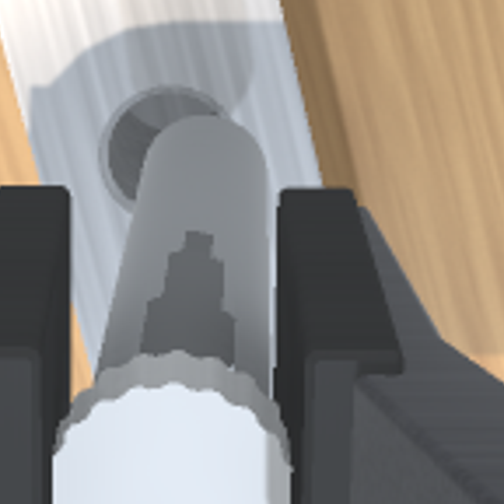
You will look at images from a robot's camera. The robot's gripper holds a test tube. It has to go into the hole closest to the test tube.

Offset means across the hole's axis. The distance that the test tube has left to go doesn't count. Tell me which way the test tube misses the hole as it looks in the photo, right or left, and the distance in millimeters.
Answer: Right, 3.5 millimeters
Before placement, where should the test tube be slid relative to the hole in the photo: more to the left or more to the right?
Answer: It should be slid more to the left.
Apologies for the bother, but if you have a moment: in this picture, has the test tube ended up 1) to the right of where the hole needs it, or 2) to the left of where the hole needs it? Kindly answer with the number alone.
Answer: 1
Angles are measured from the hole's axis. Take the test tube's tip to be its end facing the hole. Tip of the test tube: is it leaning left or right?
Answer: Right.
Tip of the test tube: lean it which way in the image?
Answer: Left
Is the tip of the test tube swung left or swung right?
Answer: It's swung right.
